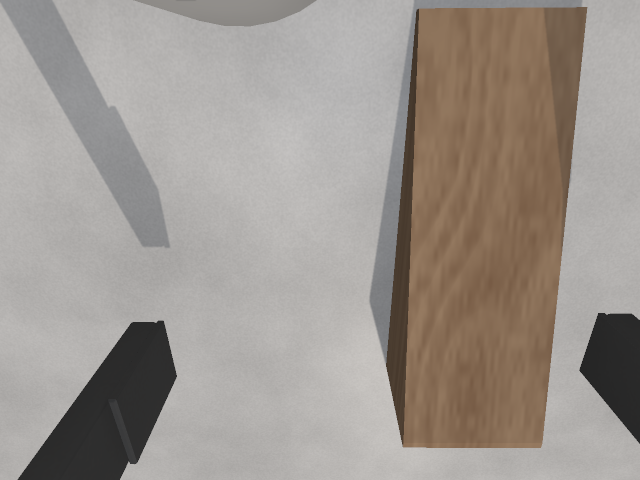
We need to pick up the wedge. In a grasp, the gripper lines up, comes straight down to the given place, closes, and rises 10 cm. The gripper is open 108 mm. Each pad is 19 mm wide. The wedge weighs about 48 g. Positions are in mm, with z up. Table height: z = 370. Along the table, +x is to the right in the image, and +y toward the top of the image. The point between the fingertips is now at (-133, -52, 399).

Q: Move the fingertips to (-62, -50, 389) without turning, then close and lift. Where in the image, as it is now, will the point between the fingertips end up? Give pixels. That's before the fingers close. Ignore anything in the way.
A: (627, 319)

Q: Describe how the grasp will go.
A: A finger hits the wedge on the way in.

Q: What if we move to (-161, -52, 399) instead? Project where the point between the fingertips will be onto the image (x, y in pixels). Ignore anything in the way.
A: (268, 345)

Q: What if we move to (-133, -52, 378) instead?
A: (369, 301)
